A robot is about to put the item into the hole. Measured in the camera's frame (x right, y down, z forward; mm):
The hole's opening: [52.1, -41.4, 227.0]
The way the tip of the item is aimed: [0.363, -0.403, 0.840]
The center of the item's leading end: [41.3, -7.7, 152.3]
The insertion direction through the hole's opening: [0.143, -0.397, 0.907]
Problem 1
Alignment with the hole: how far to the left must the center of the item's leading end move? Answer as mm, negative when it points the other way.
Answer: 1.0

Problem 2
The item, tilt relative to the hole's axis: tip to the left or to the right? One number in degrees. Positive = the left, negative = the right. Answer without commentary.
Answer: -13

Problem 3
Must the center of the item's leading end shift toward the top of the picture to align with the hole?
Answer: yes

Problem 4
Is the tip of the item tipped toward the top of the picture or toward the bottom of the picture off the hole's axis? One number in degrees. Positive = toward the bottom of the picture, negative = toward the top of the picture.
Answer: -2
